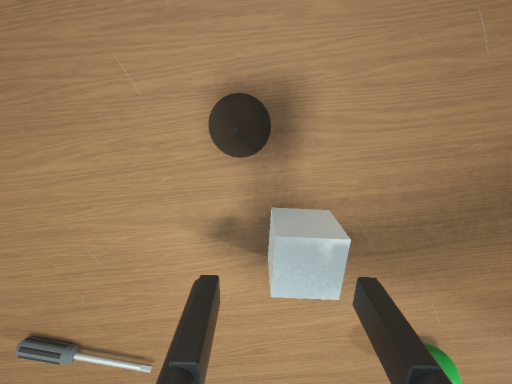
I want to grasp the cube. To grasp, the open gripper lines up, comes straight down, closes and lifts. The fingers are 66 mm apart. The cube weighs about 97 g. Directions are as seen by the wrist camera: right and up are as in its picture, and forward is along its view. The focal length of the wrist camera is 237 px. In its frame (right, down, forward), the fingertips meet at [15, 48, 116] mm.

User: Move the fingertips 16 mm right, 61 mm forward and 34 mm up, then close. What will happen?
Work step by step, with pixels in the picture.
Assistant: Open fingertips: [253, 210] and [342, 212]
Their height above the table: 17 mm
Way in: clear.
The fingers overlap it by 31 mm from their tips.
Width at the pads: 47 mm
Once gripped, the pads press on it head-on.
Weight: about 97 g
Center of mass: [302, 249], 24 mm horizontally from the middle of where it's gripped
The pads can hold that.
Answer: It's held firmly, and lifts cleanly.
